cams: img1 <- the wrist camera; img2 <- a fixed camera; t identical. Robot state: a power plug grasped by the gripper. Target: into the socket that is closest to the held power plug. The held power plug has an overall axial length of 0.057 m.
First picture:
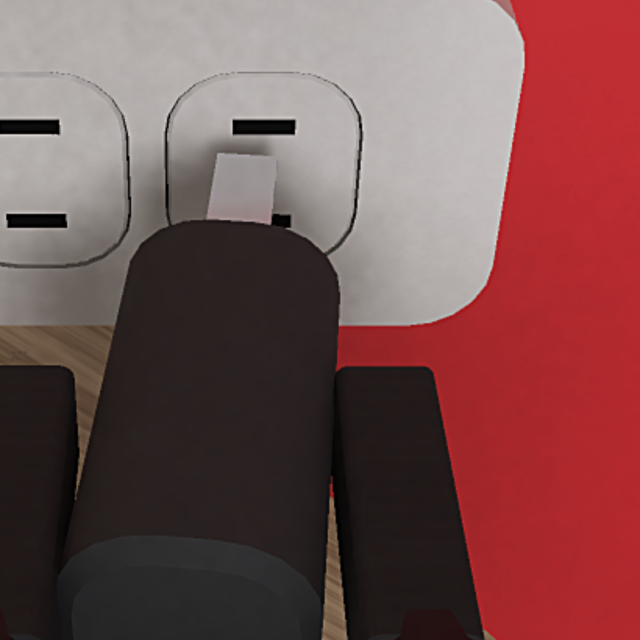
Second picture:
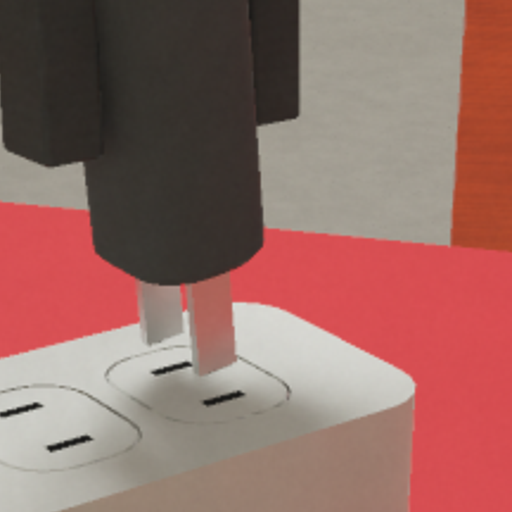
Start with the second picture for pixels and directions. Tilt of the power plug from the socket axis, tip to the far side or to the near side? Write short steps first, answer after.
If it were straight, the power plug would be seen about 67° from end-on
It's seen about 63° from end-on
Its rear end leans 67 - 63 = 4° to the near side, so its tip points to the far side
Answer: Far side

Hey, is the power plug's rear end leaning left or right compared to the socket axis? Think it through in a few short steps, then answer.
Tip at [189, 354]
30 mm back along its center line: [170, 151]
If it were straight, that would be at [189, 146]
The difference has a component of 19.0 px left
At about 7.54 px/mm, that's 19.0 / 7.54 = 2.5 mm
Its rear end leans asin(2.5 / 30) = 5° that way, so its tip points right
Answer: Left

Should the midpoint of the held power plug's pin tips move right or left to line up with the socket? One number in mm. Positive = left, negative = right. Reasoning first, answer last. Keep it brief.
Tip at [189, 354], socket at [197, 383]
Gap along the axis ≈ 5.0 mm
Pushed straight in, it lands at [189, 387]
Its miss has a component of 8.2 px left
Scale that way ≈ 7.08 px/mm
Offset = 8.2 / 7.08 = 1.2 mm
Answer: -1.2

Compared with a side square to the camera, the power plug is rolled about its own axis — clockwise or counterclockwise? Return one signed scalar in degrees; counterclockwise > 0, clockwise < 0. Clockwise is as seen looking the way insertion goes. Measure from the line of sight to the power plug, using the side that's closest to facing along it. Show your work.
Across its tip, its midline runs from [170, 361] to [207, 347]
Square to the camera, that would run from [166, 356] to [211, 352]
So it's rolled about 33° counterclockwise
Answer: 33

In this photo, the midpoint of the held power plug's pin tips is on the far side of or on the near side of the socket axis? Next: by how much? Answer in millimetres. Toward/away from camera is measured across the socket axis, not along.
1.5 mm to the near side

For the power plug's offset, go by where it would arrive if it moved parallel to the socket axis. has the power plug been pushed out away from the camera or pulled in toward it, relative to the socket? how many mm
pulled in toward the camera, 1.5 mm
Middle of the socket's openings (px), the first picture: [262, 175]
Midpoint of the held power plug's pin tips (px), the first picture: [246, 206]
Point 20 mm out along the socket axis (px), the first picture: [268, 293]
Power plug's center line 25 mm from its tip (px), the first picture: [224, 366]
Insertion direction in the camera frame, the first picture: [0.00, -0.63, 0.78]
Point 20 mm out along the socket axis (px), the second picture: [197, 249]
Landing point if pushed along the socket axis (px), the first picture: [245, 179]

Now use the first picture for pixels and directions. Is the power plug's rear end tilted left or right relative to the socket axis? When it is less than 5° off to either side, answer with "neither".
Left

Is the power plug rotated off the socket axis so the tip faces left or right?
Right
